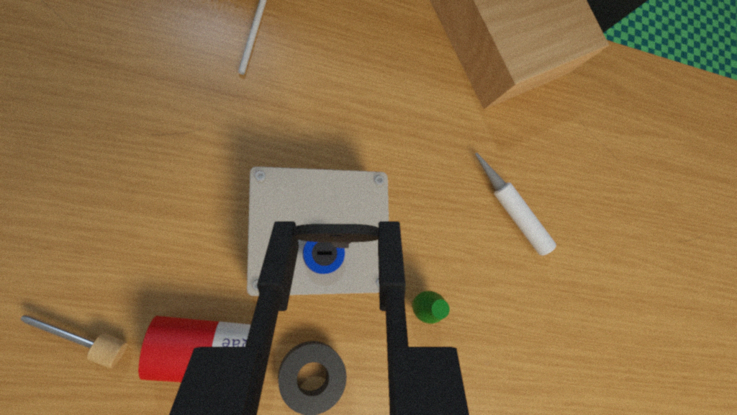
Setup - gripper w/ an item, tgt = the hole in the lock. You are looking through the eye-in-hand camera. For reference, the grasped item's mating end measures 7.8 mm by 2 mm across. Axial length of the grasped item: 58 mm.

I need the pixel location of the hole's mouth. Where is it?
(324, 253)
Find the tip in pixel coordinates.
(344, 246)
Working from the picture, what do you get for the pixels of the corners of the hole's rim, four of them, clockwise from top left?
(317, 251), (332, 251), (332, 255), (317, 255)
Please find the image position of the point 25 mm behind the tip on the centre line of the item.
(341, 240)
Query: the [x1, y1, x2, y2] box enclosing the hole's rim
[317, 251, 332, 255]
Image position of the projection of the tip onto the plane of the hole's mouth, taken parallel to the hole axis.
(330, 251)
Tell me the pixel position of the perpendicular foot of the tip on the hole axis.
(337, 247)
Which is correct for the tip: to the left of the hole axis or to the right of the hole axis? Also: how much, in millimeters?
right, 3.4 mm
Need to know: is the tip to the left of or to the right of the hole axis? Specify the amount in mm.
right, 3.4 mm
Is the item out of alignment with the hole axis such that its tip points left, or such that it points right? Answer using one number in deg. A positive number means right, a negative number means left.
13
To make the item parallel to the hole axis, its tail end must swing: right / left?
right
